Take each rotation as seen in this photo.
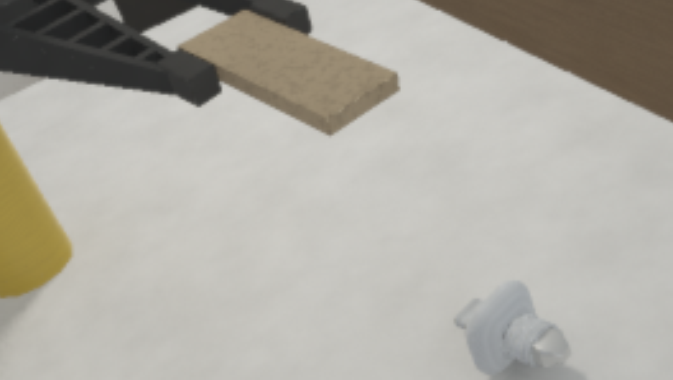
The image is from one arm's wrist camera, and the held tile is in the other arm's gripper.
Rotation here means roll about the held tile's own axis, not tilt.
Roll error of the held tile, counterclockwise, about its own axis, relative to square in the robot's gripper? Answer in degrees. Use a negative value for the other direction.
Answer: -4
